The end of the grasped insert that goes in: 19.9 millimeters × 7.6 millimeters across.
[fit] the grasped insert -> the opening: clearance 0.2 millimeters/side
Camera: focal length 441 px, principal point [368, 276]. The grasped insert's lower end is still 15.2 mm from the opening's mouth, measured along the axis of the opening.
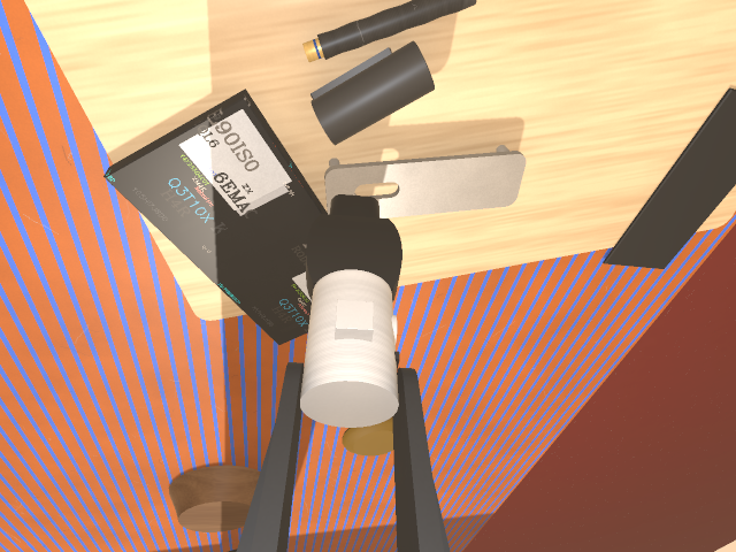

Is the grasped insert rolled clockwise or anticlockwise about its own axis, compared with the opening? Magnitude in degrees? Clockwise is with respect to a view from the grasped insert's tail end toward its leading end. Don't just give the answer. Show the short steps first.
Across its leading end, its midline runs from [332, 201] to [377, 204]
Matched to the opening, that would run from [332, 203] to [377, 202]
So it's rolled about 6° clockwise
So: 6 deg clockwise
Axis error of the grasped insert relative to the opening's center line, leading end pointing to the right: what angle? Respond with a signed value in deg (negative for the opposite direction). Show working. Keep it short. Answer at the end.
Leading end at [355, 202]
50 mm back along its center line: [352, 288]
If it were straight, that would be at [375, 284]
The difference has a component of 23.0 px to the left
At about 3.03 px/mm, that's 23.0 / 3.03 = 7.6 mm
Its tail end leans asin(7.6 / 50) = 9° that way, so its leading end points to the right
So: 9
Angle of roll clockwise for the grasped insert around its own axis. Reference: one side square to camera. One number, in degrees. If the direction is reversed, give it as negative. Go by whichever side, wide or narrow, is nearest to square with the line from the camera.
3
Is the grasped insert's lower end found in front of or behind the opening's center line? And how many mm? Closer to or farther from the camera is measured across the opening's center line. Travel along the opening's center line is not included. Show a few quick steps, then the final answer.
Leading end at [355, 202], opening at [377, 191]
Gap along the axis ≈ 15.2 mm
Pushed straight in, it lands at [350, 184]
Its miss has a component of 14.5 px toward the viewer
Scale that way ≈ 1.96 px/mm
Offset = 14.5 / 1.96 = 7.4 mm
So: 7.4 mm in front
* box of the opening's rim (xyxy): [355, 182, 399, 200]
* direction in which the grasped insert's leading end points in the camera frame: [-0.01, -0.69, 0.73]
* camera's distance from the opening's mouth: 20.1 cm
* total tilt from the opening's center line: 9 deg
